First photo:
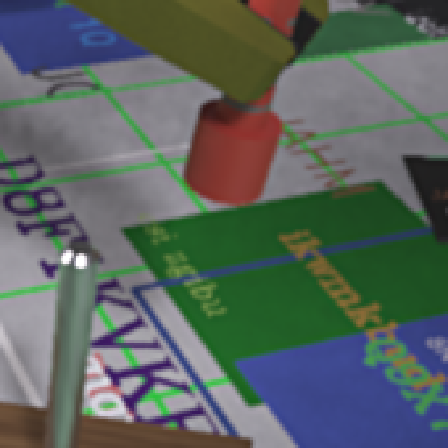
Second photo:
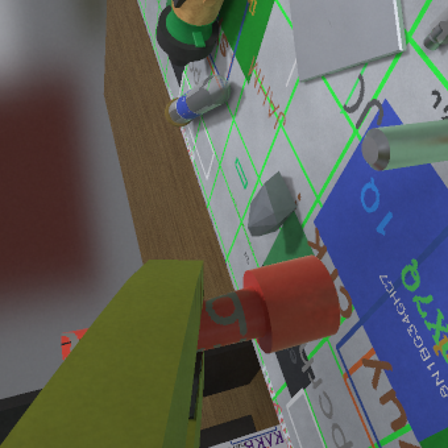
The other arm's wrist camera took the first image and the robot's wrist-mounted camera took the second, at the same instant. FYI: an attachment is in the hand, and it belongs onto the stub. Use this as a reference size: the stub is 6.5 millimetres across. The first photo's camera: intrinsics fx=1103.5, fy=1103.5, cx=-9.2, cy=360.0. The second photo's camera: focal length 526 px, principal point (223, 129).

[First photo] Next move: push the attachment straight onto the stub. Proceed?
Not yet. Swing the attachment's rear end 5 degrees left and 2 degrees towards the camera, pivoting on its leading end. Move the attachment 21.6 mm left and 22.2 mm towards the camera. Then guide it straight on.
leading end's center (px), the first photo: (222, 183)
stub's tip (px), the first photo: (80, 248)
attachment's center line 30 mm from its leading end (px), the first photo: (270, 16)
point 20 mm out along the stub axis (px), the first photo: (90, 138)
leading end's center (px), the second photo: (322, 294)
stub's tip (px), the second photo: (369, 150)
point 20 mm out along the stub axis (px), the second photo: (245, 167)
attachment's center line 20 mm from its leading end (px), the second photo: (215, 322)
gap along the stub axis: 1.1 mm
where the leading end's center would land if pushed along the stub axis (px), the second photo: (327, 292)
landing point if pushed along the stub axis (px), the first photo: (221, 189)
